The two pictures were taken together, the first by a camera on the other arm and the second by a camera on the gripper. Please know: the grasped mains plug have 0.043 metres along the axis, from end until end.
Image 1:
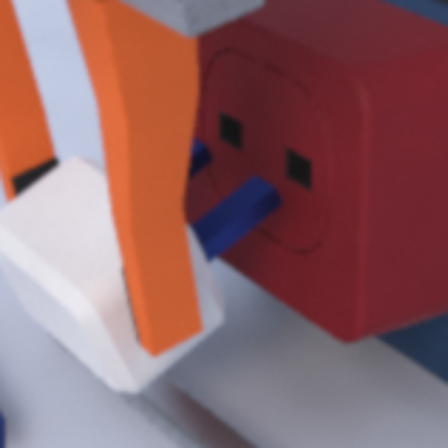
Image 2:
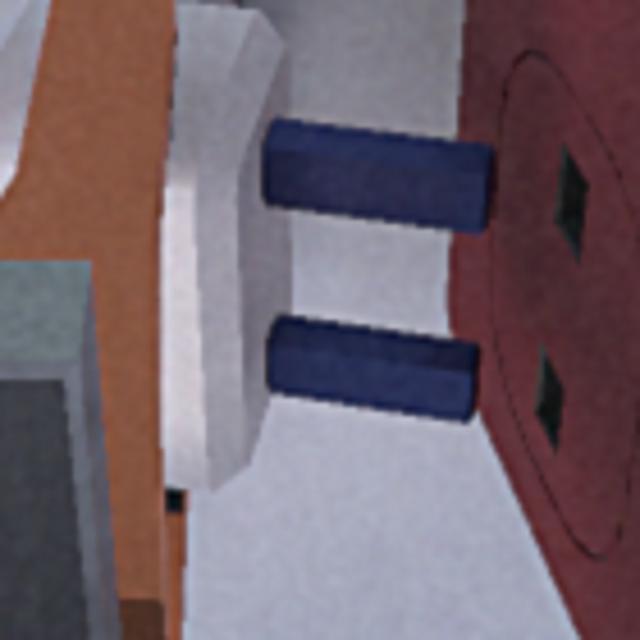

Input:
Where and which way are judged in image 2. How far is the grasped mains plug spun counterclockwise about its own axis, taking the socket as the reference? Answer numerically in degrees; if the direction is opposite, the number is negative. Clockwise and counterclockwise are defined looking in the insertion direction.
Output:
-2

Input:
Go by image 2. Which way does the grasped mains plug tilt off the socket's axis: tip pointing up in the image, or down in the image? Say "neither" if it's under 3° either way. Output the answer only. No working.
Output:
Down

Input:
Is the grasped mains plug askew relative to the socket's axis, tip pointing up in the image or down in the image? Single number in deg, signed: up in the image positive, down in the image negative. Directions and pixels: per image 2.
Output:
-18

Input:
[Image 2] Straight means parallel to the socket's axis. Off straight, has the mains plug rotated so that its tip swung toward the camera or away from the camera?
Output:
Toward the camera

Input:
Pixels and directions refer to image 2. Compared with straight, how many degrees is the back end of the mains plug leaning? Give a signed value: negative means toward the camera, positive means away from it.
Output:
+19°

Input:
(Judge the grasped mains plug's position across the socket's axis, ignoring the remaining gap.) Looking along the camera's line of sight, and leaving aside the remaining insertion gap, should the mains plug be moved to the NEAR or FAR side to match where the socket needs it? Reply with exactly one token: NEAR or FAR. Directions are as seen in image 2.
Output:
NEAR

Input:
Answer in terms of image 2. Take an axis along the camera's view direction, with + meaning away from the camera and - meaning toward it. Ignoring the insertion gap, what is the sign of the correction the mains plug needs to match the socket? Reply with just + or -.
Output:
-

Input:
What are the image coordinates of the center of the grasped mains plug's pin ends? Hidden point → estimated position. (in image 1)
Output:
[235, 166]

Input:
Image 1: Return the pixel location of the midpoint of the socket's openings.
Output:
[263, 149]

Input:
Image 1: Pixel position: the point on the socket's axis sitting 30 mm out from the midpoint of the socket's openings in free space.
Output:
[121, 183]

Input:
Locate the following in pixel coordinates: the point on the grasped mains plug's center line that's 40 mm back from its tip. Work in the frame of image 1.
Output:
[61, 302]

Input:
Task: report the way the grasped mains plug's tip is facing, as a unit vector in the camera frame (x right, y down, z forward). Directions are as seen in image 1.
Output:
[0.76, -0.53, 0.37]

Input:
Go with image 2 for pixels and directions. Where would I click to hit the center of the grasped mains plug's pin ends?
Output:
[485, 291]

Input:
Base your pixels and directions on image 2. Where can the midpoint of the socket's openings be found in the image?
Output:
[559, 305]

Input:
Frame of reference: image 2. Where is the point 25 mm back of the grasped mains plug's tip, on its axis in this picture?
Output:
[195, 250]

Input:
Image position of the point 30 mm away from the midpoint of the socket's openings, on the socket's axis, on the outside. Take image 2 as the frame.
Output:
[205, 365]

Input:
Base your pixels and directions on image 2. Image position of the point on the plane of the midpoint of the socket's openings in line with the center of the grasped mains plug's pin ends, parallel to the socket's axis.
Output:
[550, 281]

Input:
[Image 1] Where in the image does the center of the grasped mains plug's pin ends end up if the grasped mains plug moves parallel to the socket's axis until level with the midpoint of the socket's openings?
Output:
[260, 160]
